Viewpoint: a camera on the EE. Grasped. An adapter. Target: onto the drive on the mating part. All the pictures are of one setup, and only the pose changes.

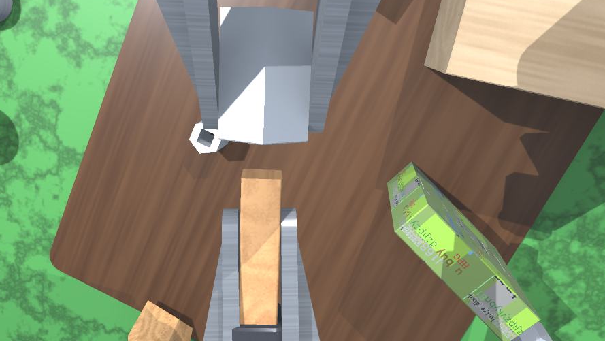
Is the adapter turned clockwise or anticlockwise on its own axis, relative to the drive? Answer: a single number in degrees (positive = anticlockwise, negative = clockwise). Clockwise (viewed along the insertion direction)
0
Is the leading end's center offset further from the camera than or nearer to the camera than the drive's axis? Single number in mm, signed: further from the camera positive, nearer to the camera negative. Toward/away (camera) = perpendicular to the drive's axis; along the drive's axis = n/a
0
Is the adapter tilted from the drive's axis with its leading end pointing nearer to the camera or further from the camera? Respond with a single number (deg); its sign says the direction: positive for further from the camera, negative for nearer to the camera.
0
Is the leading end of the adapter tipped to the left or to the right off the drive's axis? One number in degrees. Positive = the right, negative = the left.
0
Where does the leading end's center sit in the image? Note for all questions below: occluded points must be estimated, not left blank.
[263, 136]
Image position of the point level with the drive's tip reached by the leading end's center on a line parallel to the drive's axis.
[262, 174]

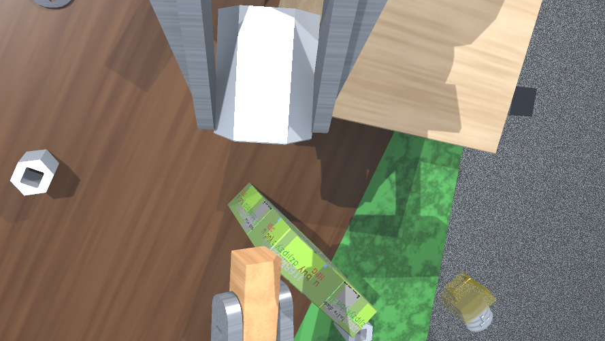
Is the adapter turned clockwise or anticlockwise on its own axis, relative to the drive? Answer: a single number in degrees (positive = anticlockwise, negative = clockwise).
0
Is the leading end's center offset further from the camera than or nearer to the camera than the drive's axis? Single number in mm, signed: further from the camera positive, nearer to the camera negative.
0
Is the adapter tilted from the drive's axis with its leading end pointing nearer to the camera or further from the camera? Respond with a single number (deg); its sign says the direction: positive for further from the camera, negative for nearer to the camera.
0
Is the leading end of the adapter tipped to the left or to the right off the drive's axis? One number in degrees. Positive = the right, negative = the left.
0
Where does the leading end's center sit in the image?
[262, 136]
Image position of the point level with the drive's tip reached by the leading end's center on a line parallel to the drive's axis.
[256, 254]

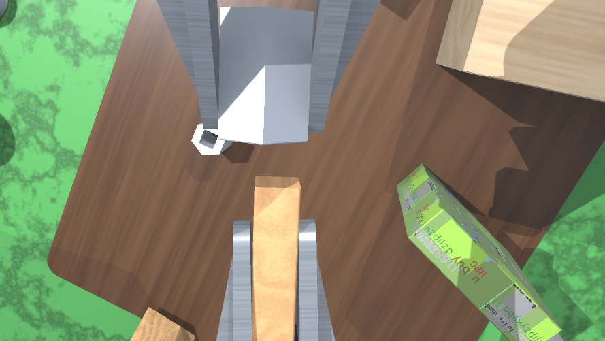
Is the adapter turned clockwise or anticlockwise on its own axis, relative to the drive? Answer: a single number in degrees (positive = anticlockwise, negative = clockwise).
0
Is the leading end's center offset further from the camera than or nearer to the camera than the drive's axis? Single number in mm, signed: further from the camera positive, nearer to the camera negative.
12
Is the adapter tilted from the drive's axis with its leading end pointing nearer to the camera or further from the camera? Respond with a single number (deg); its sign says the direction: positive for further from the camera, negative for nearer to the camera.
0
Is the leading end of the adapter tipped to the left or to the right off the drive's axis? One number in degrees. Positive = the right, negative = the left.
0
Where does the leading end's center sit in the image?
[263, 136]
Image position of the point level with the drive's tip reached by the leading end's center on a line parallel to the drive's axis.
[262, 168]

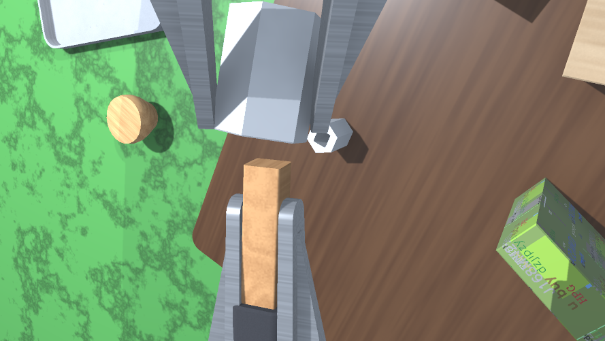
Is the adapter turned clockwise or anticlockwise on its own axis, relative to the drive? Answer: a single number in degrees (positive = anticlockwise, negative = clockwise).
1
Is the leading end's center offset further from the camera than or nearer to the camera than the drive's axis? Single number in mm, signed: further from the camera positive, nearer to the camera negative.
-6
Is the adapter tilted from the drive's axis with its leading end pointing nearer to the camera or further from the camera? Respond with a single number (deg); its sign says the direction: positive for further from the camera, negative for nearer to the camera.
-5
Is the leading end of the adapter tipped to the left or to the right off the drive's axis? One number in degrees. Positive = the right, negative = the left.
-7
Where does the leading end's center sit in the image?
[259, 135]
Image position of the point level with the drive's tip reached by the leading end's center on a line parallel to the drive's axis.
[258, 168]

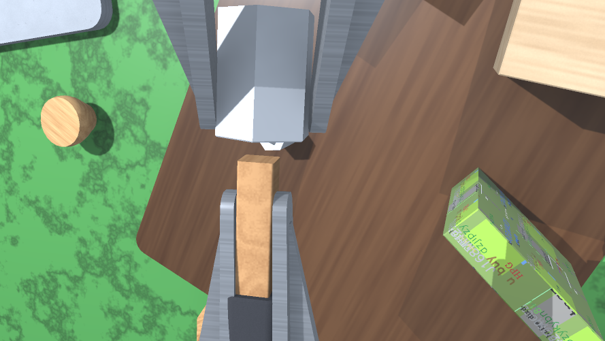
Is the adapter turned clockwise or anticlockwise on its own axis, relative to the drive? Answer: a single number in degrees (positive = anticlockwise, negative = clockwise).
0
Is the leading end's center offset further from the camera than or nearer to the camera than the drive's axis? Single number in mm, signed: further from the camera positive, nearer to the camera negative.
-12
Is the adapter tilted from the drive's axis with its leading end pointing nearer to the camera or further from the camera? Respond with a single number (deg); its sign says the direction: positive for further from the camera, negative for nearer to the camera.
-2
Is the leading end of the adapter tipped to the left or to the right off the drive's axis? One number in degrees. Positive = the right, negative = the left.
0
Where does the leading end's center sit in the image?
[263, 136]
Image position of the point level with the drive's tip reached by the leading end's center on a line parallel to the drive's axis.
[262, 169]

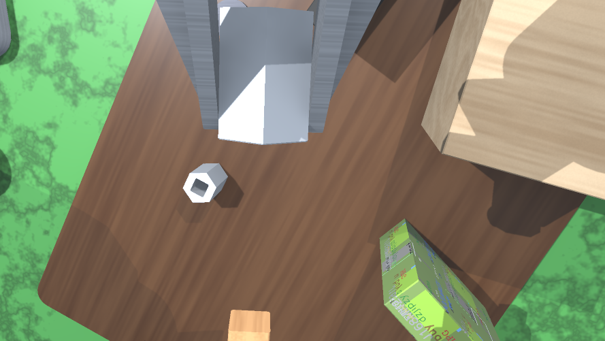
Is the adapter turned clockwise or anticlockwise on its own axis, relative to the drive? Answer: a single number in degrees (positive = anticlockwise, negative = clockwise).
0
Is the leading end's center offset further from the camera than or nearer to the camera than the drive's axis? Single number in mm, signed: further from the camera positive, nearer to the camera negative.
7
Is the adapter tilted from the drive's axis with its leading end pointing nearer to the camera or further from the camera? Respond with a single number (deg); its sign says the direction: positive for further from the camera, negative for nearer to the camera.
0
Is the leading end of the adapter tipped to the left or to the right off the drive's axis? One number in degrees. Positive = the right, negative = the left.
2
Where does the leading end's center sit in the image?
[263, 136]
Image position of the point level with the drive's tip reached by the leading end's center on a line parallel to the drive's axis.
[250, 306]

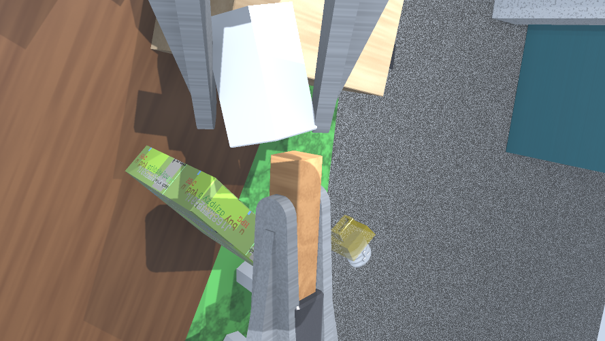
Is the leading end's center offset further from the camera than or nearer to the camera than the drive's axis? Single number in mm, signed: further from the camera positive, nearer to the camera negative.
-6
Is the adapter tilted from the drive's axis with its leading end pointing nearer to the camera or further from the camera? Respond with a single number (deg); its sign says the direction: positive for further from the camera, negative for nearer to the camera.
-2
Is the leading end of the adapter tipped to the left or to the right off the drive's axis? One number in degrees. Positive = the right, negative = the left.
14
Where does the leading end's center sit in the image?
[272, 136]
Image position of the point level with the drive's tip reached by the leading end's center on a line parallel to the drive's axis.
[271, 159]
